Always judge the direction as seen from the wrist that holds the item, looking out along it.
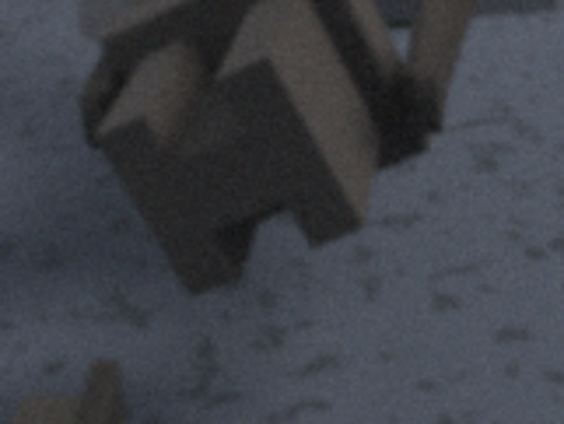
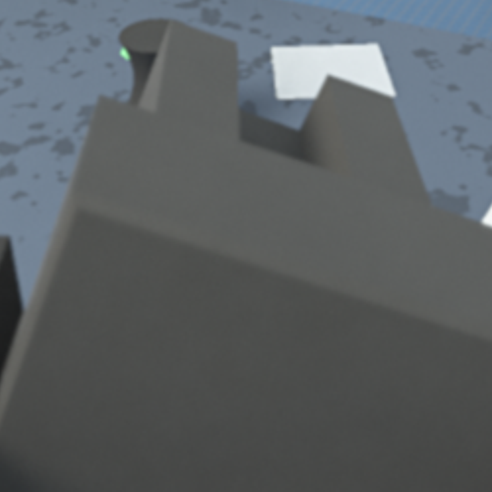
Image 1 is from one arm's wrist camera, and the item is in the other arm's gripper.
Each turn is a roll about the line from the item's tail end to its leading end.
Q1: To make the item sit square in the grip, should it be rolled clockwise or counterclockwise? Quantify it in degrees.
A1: 22 degrees counterclockwise
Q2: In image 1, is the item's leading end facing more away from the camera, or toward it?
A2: toward
